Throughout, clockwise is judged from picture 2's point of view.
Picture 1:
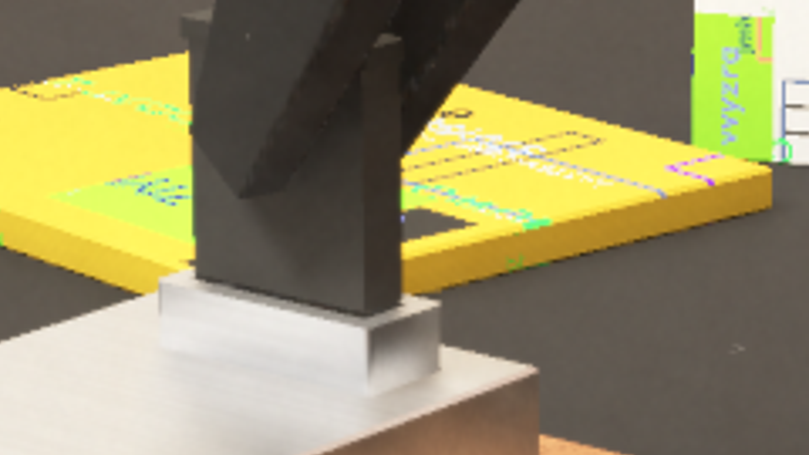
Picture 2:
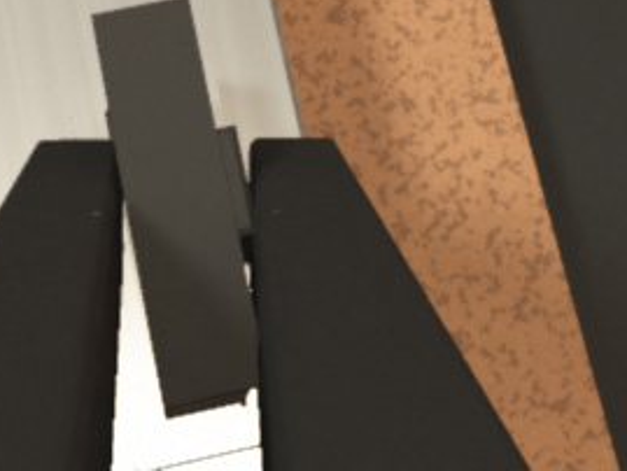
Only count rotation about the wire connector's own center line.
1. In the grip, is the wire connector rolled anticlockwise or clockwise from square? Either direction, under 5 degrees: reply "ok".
Anticlockwise
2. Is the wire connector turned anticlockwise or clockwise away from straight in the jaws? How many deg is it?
11 degrees anticlockwise
